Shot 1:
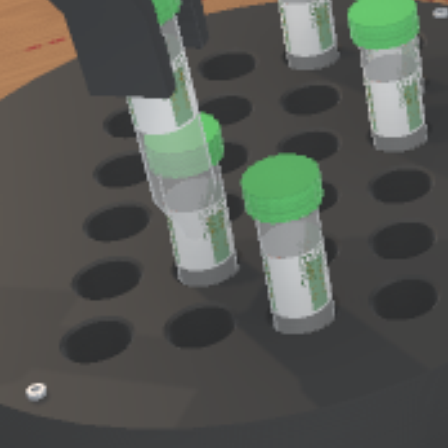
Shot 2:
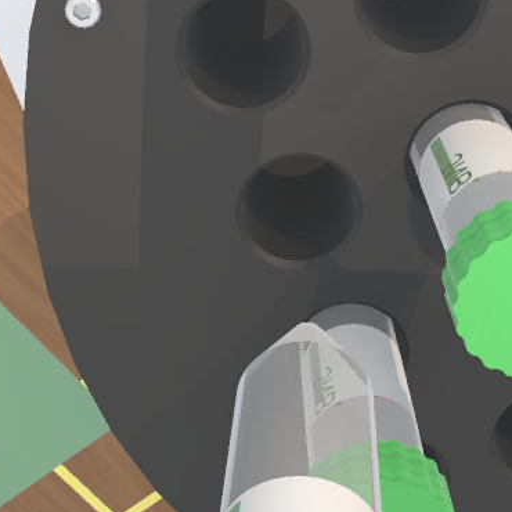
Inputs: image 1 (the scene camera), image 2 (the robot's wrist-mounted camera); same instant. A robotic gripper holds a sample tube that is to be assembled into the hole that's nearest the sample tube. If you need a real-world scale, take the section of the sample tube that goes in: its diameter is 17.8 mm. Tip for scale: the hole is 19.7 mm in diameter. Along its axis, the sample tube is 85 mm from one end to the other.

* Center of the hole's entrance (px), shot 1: (200, 324)
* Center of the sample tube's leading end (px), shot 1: (195, 234)
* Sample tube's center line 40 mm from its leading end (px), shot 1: (167, 121)
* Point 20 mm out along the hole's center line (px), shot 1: (189, 268)
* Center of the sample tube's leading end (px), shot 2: (307, 335)
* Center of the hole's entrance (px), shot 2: (299, 212)
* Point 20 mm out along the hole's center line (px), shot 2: (305, 268)
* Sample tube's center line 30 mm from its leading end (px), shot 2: (302, 471)
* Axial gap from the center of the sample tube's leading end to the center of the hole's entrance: 32 mm
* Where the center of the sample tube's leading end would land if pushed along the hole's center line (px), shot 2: (297, 233)
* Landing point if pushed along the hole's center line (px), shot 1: (213, 326)
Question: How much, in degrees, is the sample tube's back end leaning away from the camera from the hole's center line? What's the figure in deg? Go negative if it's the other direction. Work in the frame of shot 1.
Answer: -3
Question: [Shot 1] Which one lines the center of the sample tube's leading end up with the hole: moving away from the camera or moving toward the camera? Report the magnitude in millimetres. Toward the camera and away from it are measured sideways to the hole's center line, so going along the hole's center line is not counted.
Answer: Away, 2 mm
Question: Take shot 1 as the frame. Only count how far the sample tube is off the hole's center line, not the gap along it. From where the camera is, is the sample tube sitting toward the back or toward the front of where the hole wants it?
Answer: front
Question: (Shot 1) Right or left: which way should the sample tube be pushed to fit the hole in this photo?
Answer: It should be pushed to the left.
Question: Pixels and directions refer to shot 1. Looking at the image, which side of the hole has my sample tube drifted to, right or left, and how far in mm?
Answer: Right, 3 mm
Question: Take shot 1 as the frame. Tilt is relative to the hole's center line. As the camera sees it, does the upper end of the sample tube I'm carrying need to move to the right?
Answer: Yes
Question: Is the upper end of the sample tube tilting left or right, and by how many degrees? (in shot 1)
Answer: Left, 3 degrees
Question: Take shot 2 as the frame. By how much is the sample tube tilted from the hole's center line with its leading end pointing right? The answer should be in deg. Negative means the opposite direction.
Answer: 4
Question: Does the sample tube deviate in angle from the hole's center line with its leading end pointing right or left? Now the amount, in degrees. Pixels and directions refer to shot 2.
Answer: Right, 4°
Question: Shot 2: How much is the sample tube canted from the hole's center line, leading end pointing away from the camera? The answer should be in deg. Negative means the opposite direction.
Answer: 1
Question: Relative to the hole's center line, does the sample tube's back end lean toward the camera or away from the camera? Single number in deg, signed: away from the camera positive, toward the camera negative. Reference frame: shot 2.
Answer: -1
